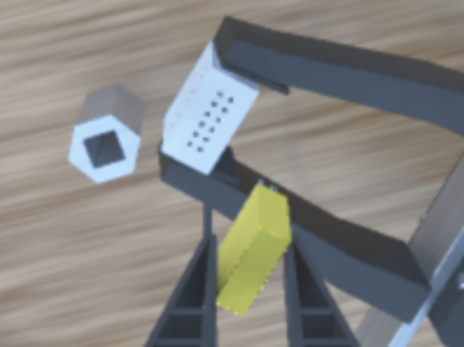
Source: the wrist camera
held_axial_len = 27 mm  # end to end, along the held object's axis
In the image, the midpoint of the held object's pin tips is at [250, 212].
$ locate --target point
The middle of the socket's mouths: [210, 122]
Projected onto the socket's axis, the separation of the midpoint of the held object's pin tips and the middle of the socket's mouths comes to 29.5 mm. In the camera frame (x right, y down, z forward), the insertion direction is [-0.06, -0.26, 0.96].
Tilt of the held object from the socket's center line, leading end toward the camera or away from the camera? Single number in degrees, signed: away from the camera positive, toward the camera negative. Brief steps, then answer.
If it were straight, the held object would be seen about 29° from end-on
It's seen about 29° from end-on
Its rear end leans 29 - 29 = 0°
=> 0
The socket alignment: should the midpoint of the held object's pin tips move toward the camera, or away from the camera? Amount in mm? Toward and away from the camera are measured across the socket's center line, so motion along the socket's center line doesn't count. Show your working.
Leading end at [250, 212], socket at [210, 122]
Gap along the axis ≈ 29.5 mm
Pushed straight in, it lands at [243, 162]
Its miss has a component of 42.9 px away from the camera
Scale that way ≈ 3.2 px/mm
Offset = 42.9 / 3.2 = 13.4 mm
=> Toward, 13.4 mm
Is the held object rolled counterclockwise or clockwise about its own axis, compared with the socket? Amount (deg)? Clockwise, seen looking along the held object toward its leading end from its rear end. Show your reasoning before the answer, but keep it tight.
Across its leading end, its midline runs from [242, 208] to [259, 216]
Matched to the socket, that would run from [242, 207] to [258, 216]
So it's rolled about 2° counterclockwise
=> Counterclockwise, 2 degrees
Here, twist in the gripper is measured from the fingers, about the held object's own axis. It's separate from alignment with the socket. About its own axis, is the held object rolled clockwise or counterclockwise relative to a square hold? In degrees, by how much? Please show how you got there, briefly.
Across its leading end, its midline runs from [242, 208] to [259, 216]
Square in the fingers, that would run from [240, 212] to [260, 212]
So it's rolled about 28° clockwise
=> Clockwise, 28 degrees
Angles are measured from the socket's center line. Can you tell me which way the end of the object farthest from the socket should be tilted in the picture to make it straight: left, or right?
Right
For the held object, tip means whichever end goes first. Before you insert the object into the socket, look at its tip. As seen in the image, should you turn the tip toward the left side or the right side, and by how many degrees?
The left side, 4 degrees
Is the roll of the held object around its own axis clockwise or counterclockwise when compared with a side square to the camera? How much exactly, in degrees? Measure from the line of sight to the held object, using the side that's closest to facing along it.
Clockwise, 29 degrees
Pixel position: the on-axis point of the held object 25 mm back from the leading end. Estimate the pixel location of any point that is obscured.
[251, 268]
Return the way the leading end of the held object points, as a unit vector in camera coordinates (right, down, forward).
[0.00, -0.27, 0.96]
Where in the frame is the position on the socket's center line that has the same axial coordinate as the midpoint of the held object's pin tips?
[212, 167]
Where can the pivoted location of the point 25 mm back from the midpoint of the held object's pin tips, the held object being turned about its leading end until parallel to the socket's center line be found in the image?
[258, 267]
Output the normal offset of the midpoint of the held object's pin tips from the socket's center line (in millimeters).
15.9 mm
